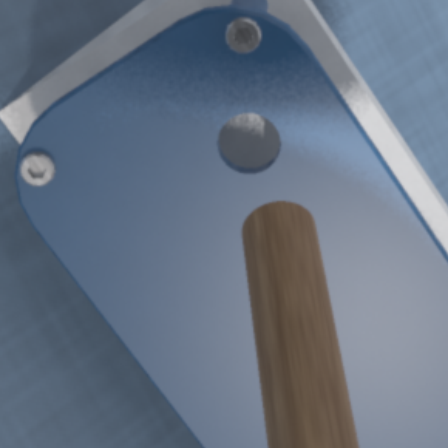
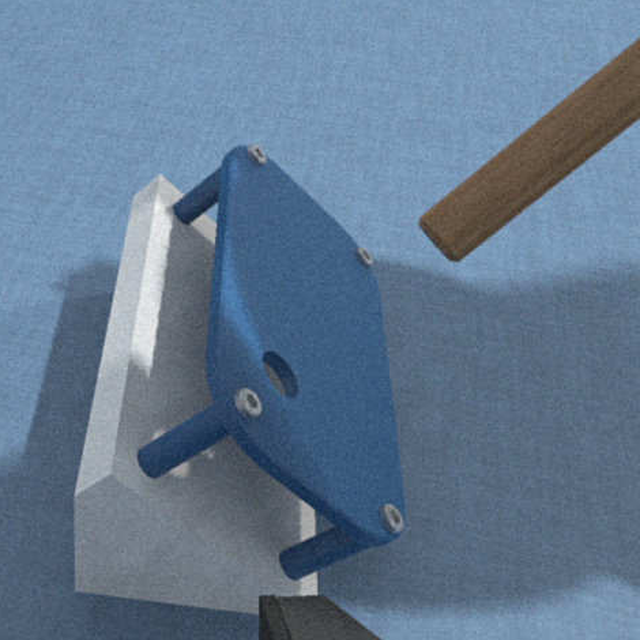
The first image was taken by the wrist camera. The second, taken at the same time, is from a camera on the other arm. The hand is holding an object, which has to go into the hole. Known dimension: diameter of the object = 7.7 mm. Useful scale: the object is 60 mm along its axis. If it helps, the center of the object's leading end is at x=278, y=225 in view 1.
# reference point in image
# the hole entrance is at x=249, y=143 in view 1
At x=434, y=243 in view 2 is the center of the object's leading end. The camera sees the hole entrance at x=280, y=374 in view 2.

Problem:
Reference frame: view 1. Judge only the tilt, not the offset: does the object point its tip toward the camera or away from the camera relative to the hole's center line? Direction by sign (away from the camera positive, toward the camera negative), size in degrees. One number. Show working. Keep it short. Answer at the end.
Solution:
Tip at x=278, y=225
20 mm back along its center line: x=300, y=365
If it were straight, that would be at x=274, y=304
The difference has a component of 63.8 px away from the camera
At about 10.19 px/mm, that's 63.8 / 10.19 = 6.3 mm
Its back end leans asin(6.3 / 20) = 18° that way, so its tip points toward the camera
=> -18
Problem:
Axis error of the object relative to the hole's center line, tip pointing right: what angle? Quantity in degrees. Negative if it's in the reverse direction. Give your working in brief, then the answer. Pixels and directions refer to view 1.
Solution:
Tip at x=278, y=225
20 mm back along its center line: x=300, y=365
If it were straight, that would be at x=274, y=304
The difference has a component of 32.4 px right
At about 11.12 px/mm, that's 32.4 / 11.12 = 2.9 mm
Its back end leans asin(2.9 / 20) = 8° that way, so its tip points left
=> -8
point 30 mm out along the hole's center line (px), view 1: x=237, y=228
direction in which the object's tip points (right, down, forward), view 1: [-0.13, -0.58, 0.80]
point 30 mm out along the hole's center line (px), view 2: x=460, y=264
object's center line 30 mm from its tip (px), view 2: x=635, y=81
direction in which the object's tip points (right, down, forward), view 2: [-0.73, 0.63, 0.25]
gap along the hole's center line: 28.8 mm
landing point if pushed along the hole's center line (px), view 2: x=265, y=350
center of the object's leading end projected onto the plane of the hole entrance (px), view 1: x=282, y=145
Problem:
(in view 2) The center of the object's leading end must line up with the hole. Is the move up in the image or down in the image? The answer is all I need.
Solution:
down
